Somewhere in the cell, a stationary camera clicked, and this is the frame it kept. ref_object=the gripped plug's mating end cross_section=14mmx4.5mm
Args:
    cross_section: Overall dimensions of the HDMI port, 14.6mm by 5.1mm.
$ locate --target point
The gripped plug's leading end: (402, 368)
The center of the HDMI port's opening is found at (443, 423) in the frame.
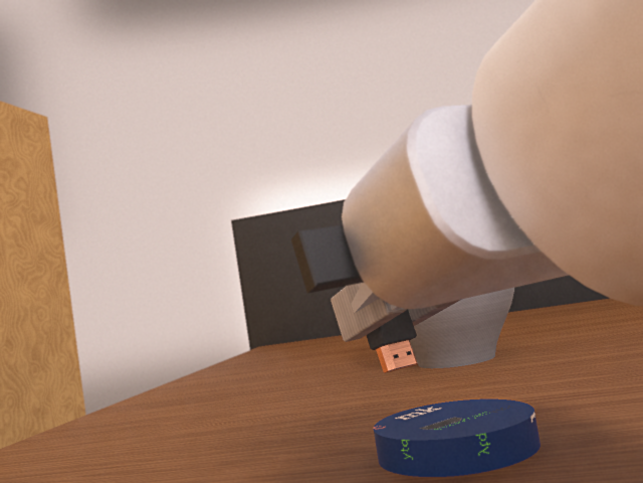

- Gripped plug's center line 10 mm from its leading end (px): (393, 341)
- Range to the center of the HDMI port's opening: 22.5 cm
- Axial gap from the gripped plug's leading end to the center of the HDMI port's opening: 17.3 mm
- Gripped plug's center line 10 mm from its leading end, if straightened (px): (398, 339)
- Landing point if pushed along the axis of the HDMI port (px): (410, 417)
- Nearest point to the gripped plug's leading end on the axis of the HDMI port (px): (434, 370)
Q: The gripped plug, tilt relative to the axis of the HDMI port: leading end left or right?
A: Right
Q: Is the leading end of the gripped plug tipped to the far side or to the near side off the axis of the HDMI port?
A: Near side
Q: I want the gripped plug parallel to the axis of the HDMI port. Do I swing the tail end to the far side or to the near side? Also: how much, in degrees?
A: Near side, 12°
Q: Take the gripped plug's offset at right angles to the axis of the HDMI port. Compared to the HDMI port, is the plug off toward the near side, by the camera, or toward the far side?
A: Toward the far side, 15.4 mm.
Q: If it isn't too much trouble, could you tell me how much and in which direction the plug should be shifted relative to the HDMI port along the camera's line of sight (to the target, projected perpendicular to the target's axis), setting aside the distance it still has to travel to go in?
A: 15.4 mm toward the camera
